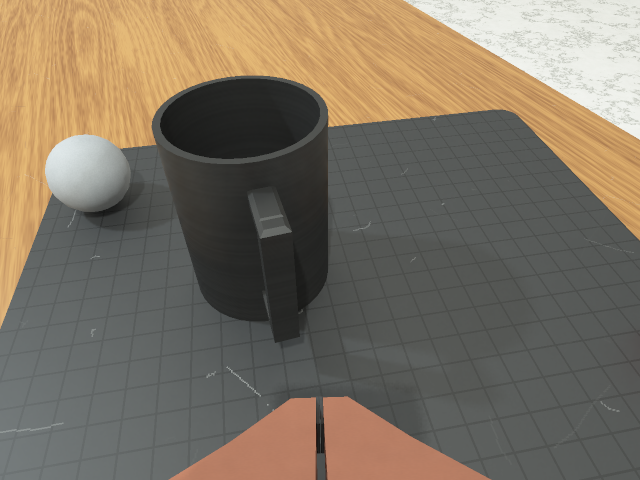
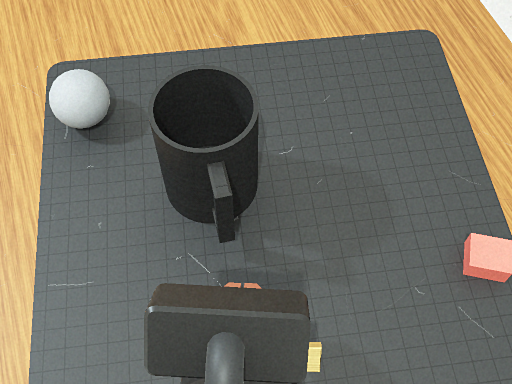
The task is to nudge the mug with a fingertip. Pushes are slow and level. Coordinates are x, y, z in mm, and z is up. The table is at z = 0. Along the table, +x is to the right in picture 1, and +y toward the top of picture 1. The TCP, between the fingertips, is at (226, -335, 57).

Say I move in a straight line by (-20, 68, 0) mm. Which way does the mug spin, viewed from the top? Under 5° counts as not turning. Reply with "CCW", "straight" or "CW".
straight

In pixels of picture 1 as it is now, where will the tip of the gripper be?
(273, 259)

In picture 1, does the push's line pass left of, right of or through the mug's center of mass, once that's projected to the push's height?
Through it

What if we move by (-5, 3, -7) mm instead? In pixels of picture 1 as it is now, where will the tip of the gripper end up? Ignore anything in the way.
(306, 410)

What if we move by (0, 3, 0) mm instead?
(319, 401)

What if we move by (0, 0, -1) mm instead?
(319, 411)

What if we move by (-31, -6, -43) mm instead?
(241, 475)
